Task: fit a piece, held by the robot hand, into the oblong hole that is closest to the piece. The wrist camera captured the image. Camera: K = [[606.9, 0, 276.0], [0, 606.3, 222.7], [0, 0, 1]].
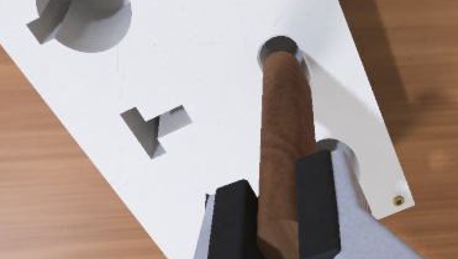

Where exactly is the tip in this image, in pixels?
[287, 81]
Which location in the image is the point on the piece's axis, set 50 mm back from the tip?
[290, 176]
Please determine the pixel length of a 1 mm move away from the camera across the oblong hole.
2.9
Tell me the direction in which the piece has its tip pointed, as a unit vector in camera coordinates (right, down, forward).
[0.00, -0.65, 0.76]
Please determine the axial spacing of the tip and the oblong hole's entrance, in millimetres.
9 mm
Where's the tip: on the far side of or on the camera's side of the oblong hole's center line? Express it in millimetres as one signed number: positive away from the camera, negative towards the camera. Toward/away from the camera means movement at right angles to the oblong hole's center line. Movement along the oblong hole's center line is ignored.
0
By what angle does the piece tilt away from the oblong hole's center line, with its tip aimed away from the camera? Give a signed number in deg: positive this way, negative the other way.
-0.9
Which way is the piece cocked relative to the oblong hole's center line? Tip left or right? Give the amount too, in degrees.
right, 6.1 degrees
